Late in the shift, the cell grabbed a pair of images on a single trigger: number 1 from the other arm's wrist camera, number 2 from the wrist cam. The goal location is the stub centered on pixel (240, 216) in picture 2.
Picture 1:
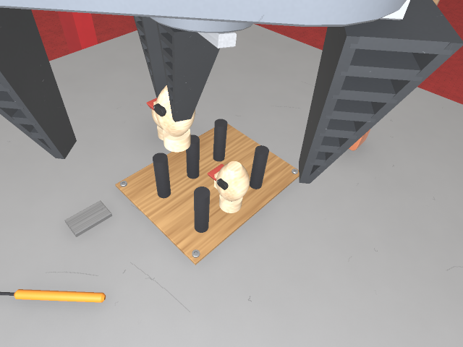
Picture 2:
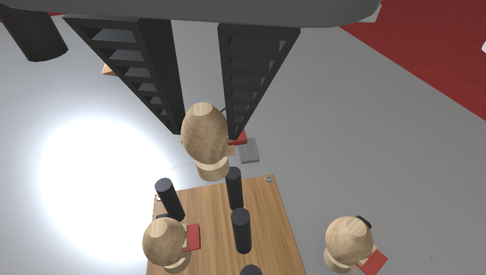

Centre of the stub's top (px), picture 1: (192, 139)
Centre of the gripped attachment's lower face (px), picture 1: (177, 143)
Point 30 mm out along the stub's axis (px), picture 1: (192, 109)
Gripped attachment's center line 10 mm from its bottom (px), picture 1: (176, 133)
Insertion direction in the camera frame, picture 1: [-0.07, 0.69, 0.72]
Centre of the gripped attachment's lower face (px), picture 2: (213, 169)
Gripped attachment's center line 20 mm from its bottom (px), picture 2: (209, 147)
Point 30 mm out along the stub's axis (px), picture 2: (237, 187)
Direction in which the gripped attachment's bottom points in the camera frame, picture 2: [0.05, 0.72, 0.69]
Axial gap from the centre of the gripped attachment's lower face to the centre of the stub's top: 18 mm
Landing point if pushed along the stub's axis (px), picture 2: (217, 185)
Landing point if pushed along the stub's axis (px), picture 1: (178, 160)

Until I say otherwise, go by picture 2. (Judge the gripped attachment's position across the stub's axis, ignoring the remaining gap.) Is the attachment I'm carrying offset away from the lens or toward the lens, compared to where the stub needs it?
It's offset away from the lens.

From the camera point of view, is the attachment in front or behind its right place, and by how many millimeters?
Behind, 26 mm

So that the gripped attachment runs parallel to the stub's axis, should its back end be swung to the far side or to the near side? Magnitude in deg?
0 degrees

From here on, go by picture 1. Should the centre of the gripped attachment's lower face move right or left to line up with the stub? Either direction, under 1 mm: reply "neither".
Right

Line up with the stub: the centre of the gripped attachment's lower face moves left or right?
Right
